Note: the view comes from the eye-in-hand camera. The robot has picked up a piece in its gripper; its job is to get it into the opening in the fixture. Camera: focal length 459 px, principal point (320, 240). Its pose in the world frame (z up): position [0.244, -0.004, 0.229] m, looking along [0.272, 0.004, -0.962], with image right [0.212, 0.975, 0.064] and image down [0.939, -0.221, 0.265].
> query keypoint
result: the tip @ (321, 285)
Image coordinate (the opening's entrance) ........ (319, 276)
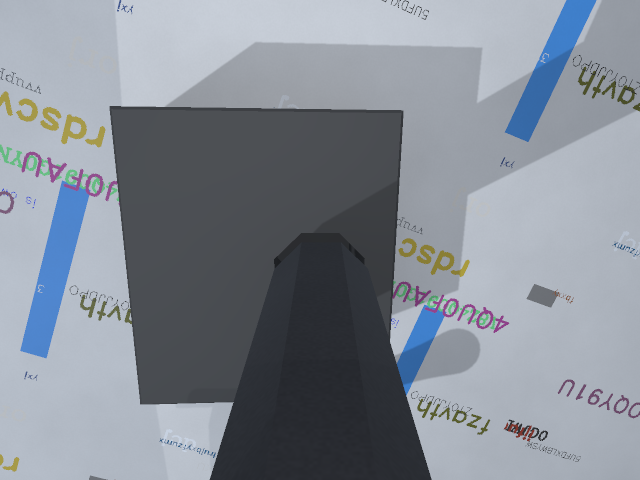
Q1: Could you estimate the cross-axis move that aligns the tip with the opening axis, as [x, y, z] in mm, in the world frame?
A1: [0.1, 0.0, 0.0]

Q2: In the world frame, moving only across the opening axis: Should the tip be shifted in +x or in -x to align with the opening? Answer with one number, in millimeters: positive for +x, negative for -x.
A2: 0.1

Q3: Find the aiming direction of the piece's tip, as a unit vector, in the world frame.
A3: [0.02, 0.07, -1.00]

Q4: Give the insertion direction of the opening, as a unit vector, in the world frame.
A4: [0.00, 0.00, -1.00]

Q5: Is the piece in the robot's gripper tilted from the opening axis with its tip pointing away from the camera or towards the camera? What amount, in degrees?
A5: Away, 0.9°

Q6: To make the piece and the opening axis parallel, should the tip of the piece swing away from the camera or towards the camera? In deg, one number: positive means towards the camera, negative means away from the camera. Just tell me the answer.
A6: 0.9

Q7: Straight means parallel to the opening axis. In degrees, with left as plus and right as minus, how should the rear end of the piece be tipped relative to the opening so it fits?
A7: -3.8°

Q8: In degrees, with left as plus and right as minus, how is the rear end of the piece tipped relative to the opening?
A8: +3.8°

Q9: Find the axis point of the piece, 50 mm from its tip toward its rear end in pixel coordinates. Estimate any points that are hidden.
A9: (321, 357)

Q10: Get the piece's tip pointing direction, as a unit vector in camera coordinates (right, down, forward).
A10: [0.00, -0.26, 0.97]

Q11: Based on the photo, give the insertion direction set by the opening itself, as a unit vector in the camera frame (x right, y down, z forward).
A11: [-0.06, -0.26, 0.96]

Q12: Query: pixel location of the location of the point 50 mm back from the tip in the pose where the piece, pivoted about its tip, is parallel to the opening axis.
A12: (334, 357)

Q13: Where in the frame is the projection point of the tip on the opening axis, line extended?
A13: (321, 285)

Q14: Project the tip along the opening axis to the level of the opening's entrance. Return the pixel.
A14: (319, 276)
